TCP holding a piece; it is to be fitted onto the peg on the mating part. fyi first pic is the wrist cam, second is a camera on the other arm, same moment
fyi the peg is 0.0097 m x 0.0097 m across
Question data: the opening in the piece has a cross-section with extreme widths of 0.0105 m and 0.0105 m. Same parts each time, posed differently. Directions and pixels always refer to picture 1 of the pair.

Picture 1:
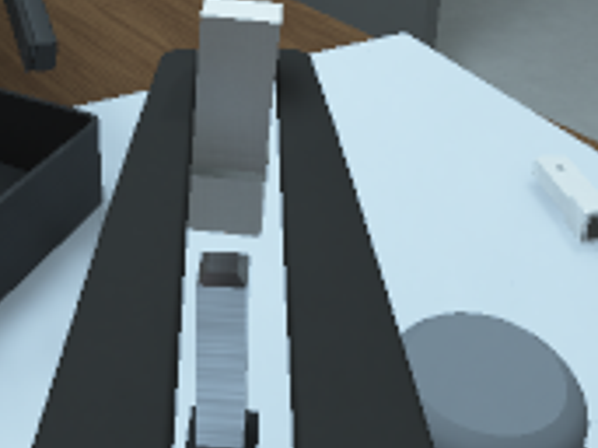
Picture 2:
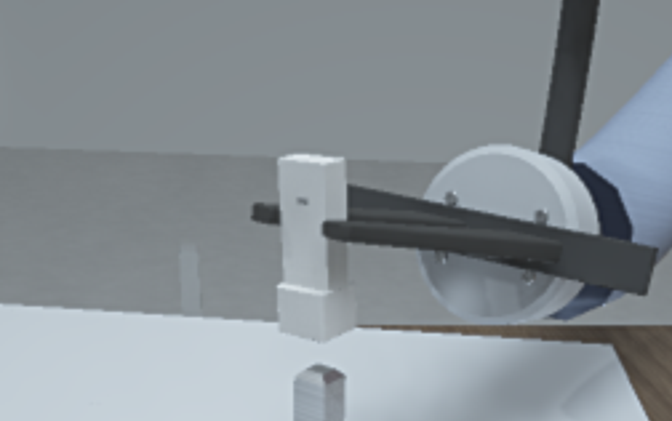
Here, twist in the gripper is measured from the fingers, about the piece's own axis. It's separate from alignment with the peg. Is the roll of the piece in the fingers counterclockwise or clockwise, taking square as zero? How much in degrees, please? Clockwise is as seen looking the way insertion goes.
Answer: clockwise, 4°
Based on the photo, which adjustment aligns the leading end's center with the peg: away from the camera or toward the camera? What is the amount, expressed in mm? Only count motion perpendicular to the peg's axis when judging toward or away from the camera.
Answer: toward, 1 mm

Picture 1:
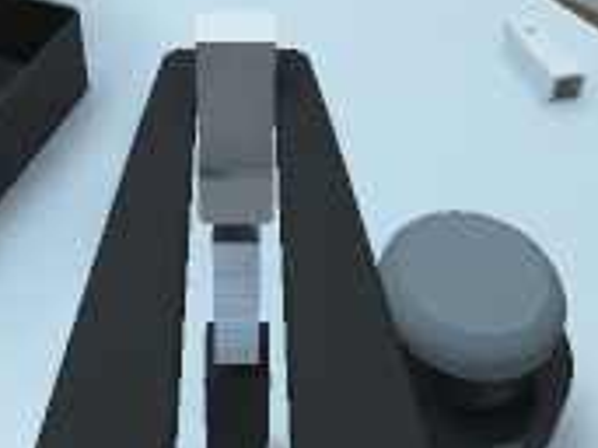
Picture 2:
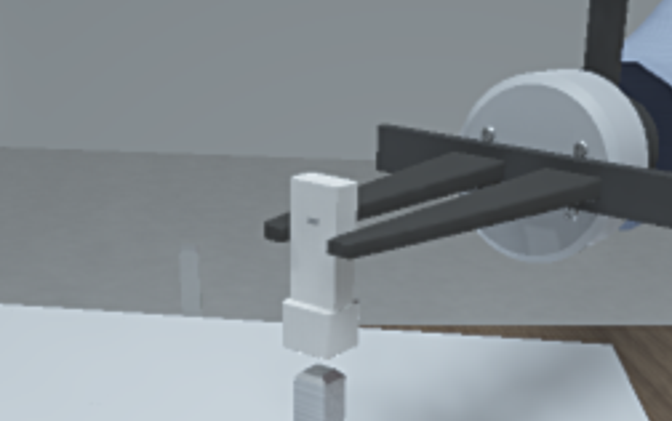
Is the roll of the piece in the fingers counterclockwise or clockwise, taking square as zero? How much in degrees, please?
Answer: 0°
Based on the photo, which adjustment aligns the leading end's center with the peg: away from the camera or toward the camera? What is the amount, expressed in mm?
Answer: 0 mm

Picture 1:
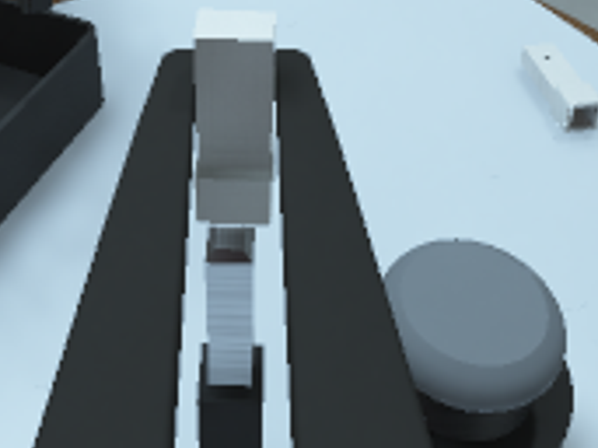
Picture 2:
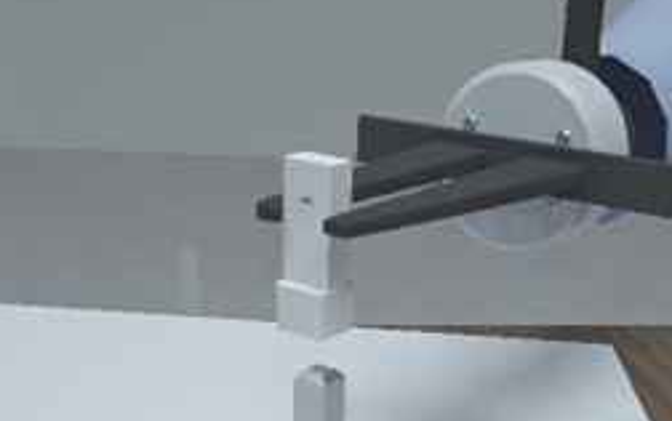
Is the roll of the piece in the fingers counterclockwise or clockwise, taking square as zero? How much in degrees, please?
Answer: clockwise, 4°
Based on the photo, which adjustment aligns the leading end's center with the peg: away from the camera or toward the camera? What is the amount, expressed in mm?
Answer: toward, 1 mm
